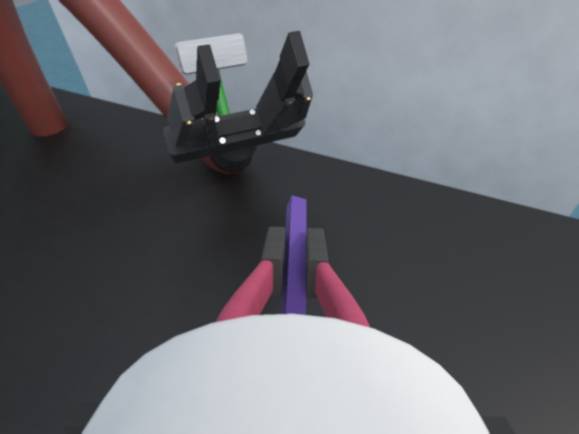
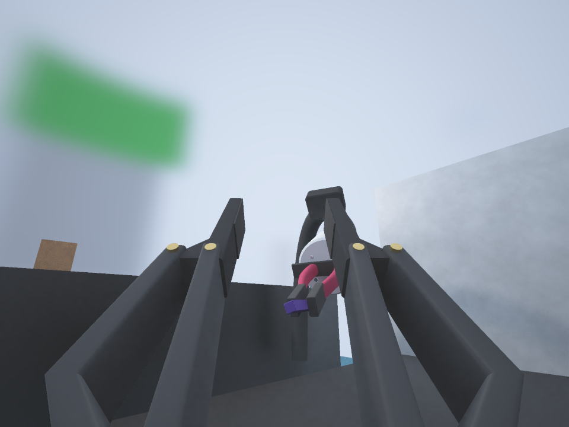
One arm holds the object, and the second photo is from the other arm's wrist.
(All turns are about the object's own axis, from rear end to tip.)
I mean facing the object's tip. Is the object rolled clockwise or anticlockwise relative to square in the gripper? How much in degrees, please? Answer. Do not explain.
anticlockwise, 19°
